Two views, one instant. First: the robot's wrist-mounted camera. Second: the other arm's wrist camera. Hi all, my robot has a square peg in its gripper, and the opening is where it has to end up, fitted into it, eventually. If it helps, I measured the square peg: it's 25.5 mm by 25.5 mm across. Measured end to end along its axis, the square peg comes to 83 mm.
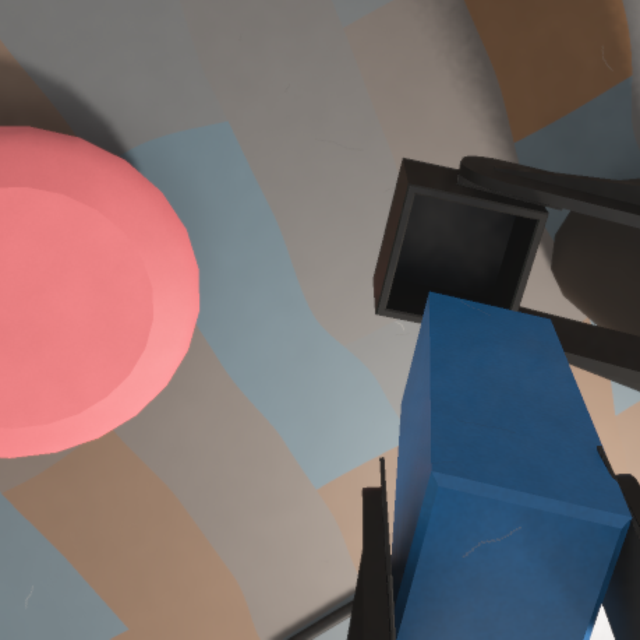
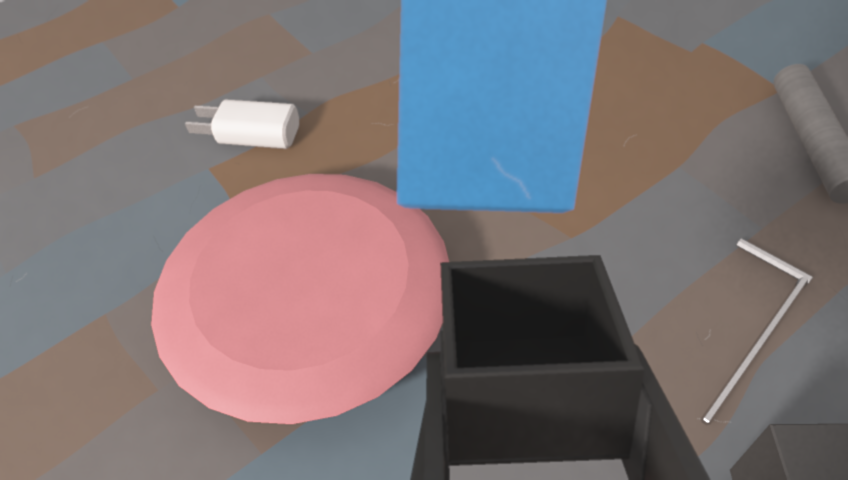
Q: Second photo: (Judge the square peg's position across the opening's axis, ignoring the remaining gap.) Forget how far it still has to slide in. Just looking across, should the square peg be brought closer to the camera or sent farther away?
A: farther away

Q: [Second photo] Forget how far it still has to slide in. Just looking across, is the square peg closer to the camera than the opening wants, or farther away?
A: closer

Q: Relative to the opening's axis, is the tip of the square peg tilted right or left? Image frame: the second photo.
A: left

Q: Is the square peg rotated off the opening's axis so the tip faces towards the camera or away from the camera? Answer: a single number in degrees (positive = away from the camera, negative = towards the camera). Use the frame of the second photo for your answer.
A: -6

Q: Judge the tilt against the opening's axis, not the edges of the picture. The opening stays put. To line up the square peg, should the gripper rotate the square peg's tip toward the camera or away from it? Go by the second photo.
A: Rotate the tip 6° away from the camera.

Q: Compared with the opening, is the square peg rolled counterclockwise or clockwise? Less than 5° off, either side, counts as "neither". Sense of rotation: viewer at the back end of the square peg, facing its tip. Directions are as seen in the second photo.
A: neither

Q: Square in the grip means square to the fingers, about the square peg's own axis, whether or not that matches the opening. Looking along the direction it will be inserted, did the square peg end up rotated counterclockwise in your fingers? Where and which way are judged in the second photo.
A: No

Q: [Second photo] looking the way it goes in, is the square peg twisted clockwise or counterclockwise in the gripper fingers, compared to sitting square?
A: clockwise
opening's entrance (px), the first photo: (460, 265)
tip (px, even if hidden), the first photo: (474, 360)
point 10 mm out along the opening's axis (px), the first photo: (465, 281)
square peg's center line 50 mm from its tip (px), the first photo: (489, 468)
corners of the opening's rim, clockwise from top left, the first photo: (415, 194), (537, 220), (502, 332), (385, 309)
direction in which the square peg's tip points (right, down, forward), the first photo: [0.08, -0.29, 0.95]
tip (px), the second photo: (477, 180)
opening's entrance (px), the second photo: (530, 308)
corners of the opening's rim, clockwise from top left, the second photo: (450, 266), (592, 260), (628, 359), (456, 366)
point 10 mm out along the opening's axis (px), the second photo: (532, 265)
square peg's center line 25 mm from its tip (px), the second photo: (491, 19)
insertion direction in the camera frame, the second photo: [0.06, 0.83, 0.55]
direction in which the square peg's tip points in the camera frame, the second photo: [-0.04, 0.89, 0.46]
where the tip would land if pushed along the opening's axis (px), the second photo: (479, 318)
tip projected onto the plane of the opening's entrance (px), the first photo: (459, 304)

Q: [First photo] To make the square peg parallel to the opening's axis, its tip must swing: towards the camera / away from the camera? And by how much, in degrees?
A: towards, 8°

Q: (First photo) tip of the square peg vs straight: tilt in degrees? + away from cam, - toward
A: +8°
